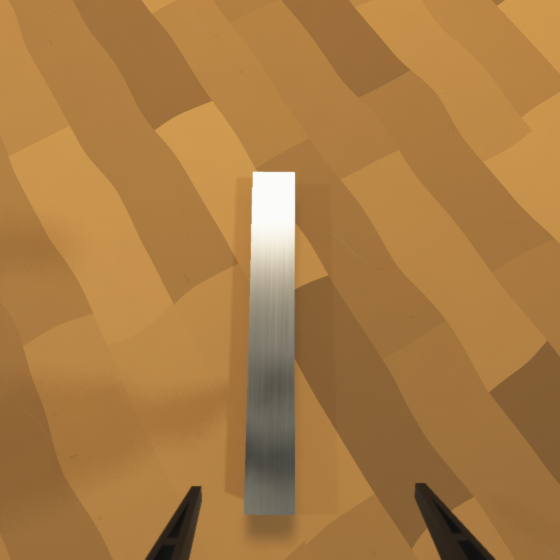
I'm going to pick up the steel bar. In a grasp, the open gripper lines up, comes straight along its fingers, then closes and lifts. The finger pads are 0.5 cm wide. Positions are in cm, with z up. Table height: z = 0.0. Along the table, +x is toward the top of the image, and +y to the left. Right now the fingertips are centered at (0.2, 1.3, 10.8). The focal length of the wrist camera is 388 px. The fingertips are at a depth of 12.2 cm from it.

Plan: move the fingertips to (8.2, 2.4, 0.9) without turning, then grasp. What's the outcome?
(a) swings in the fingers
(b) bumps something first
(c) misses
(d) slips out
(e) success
e

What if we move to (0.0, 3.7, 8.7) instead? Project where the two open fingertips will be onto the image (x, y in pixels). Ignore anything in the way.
(146, 482) and (329, 479)

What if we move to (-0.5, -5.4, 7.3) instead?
(385, 486) and (552, 484)
